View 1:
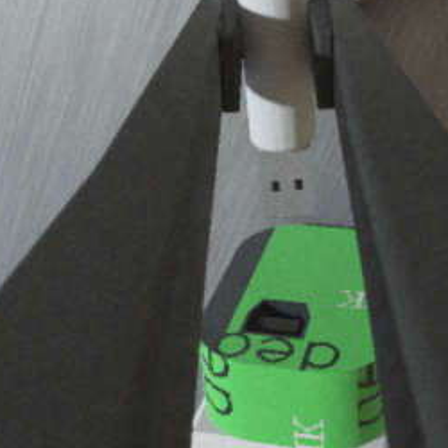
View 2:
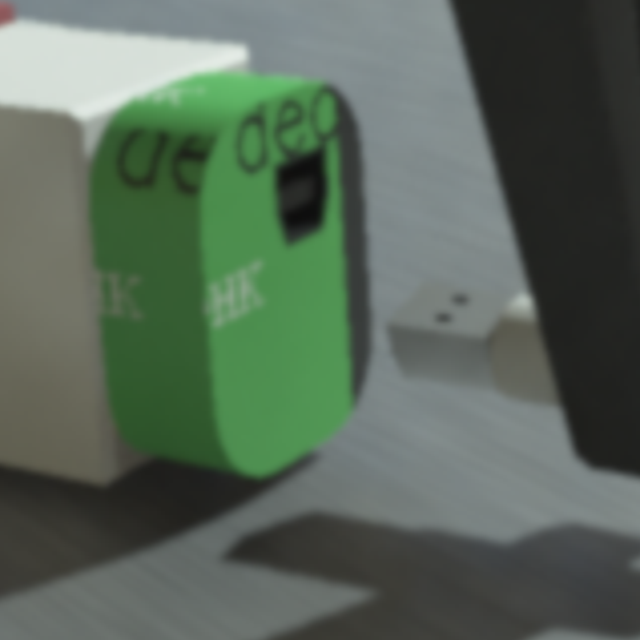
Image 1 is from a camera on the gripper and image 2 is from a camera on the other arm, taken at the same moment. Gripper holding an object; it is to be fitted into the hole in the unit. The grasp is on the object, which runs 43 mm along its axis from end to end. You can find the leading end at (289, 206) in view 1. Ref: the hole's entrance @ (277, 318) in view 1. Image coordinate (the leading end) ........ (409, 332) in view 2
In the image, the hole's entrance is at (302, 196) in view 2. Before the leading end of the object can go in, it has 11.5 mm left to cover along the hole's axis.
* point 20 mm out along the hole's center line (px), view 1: (270, 200)
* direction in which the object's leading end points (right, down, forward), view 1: [0.07, 0.93, 0.37]
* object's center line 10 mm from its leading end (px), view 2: (495, 345)
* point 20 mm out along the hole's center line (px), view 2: (471, 217)
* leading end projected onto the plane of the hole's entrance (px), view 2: (315, 317)
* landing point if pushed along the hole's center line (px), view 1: (292, 269)
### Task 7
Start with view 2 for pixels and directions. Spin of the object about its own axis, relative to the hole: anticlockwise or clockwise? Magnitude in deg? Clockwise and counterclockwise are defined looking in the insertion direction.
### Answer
14 degrees anticlockwise
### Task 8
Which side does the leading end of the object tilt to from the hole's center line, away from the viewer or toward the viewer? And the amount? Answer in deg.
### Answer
1 degree toward
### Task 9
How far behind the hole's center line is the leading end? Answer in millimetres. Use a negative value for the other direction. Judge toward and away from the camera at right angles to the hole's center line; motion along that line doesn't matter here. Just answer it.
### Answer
5
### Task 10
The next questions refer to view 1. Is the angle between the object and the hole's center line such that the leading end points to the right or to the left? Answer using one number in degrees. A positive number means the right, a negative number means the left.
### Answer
1
